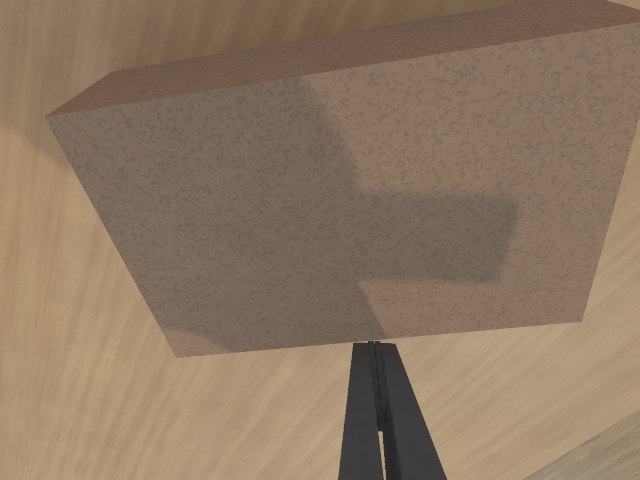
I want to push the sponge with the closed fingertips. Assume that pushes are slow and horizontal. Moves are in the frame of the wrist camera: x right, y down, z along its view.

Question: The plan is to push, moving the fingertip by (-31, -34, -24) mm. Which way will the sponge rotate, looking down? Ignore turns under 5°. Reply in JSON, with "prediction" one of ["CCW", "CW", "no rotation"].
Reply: {"prediction": "CW"}

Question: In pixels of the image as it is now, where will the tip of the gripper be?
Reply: (265, 248)

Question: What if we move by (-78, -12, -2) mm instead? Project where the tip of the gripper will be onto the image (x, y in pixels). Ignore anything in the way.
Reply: (130, 317)

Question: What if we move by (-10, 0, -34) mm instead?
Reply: (349, 389)

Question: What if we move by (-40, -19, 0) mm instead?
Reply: (250, 295)
